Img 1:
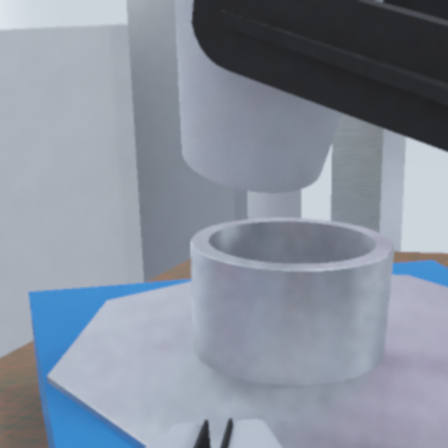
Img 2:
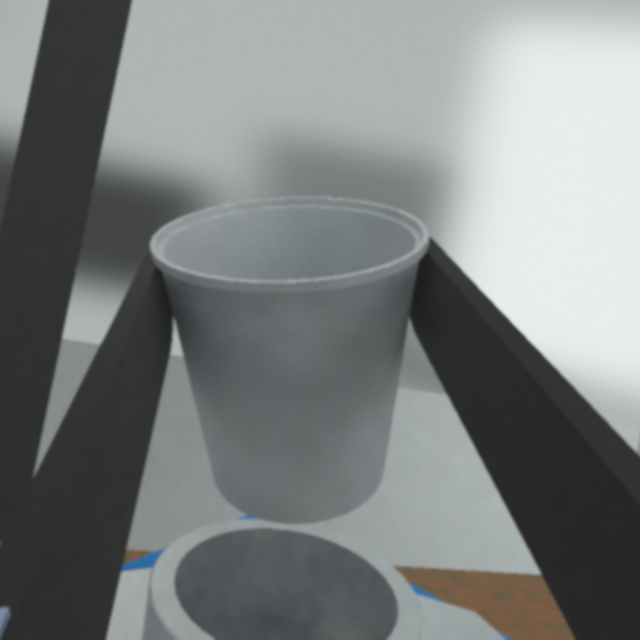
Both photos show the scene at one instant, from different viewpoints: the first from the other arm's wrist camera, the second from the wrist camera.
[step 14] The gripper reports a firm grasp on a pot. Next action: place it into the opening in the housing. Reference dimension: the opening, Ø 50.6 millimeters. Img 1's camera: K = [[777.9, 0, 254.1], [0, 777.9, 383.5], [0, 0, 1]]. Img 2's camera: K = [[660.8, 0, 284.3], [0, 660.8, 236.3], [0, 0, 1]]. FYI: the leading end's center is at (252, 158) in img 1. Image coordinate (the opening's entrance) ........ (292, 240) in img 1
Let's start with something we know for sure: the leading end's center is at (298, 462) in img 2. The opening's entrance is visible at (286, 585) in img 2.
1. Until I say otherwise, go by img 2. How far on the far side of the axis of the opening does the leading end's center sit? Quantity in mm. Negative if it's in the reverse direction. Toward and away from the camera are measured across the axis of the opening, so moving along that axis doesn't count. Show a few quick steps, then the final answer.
Img 2: leading end at (298, 462), opening at (286, 585)
Img 1: leading end at (252, 158), opening at (292, 240)
Let g be the gap along the axis, d the offset away from img 2's camera, and s the offset to the right in img 2
s ≈ -1.2 mm
In img 2 it looks 26.9 mm out along the axis: 0.86 g + 0.51 d = 26.9
In img 1 it looks -12.8 mm across the axis (right is positive): -0.84 d + 0.54 s = -12.8
Solving: g = 22.7 mm, d = 14.5 mm
So: 14.5
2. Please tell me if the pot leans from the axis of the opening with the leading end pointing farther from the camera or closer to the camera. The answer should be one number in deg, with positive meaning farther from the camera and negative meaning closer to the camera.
15
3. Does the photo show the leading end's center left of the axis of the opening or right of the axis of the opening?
Left
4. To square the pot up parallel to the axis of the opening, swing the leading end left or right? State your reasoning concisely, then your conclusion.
Leading end at (298, 462)
50 mm back along its center line: (290, 273)
If it were straight, that would be at (325, 262)
The difference has a component of 31.8 px left
At about 4.3 px/mm, that's 31.8 / 4.3 = 7.4 mm
Its rear end leans asin(7.4 / 50) = 9° that way, so its leading end points right
So: Left
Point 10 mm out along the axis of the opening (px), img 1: (293, 207)
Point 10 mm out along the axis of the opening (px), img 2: (292, 543)
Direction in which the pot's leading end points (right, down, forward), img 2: [0.04, 0.95, 0.31]
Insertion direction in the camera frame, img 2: [-0.13, 0.99, 0.06]
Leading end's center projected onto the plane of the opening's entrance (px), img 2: (286, 551)
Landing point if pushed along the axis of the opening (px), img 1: (251, 233)
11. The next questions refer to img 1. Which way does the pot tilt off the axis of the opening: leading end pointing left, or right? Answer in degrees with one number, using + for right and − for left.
-8
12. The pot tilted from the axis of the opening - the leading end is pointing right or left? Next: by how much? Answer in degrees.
8° left
